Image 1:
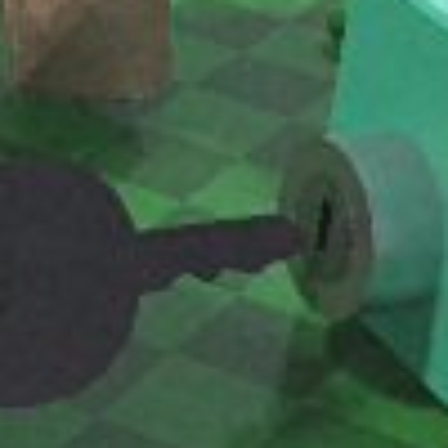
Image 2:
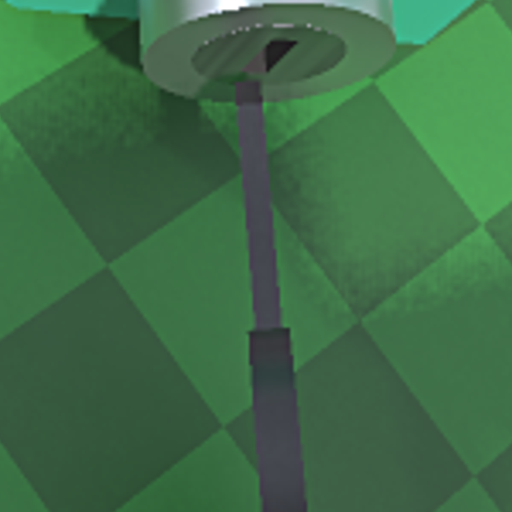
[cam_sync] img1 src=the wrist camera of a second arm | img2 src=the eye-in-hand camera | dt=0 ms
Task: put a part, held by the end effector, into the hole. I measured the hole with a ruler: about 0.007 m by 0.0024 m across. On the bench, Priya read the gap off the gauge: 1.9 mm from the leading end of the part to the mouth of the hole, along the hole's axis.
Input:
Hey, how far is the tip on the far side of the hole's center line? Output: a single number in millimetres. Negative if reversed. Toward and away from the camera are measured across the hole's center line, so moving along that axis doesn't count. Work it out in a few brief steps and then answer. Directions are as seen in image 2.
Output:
Image 2: tip at (247, 85), hole at (269, 56)
Image 1: tip at (301, 240), hole at (324, 228)
Let g be the gap along the axis, d the offset away from image 2's camera, and s the offset to the right in image 2
s ≈ -2.0 mm
In image 2 it looks 2.2 mm out along the axis: 0.92 g + 0.39 d = 2.2
In image 1 it looks 1.0 mm across the axis (down is positive): 0.99 d + 0.13 s = 1.0
Solving: g = 1.9 mm, d = 1.3 mm
Answer: +1.3
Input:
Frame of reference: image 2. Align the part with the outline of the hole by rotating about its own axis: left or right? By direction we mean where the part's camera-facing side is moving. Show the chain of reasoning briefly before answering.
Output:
Across its tip, its midline runs from (235, 86) to (260, 84)
Matched to the hole, that would run from (235, 84) to (259, 86)
So it's rolled about 24° left
Answer: Right
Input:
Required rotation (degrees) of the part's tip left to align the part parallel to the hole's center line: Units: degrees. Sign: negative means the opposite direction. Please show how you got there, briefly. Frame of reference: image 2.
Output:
Tip at (247, 85)
30 mm back along its center line: (279, 449)
If it were straight, that would be at (279, 449)
The difference has a component of 0.0 px left
At about 13.14 px/mm, that's 0.0 / 13.14 = 0.0 mm
Its back end leans asin(0.0 / 30) = 0° that way
Answer: 0
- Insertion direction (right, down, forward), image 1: [0.85, -0.05, 0.53]
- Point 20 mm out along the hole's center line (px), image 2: (290, 291)
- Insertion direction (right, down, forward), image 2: [-0.06, -0.92, 0.38]
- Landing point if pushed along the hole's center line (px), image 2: (246, 64)
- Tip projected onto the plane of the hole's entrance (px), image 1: (316, 238)
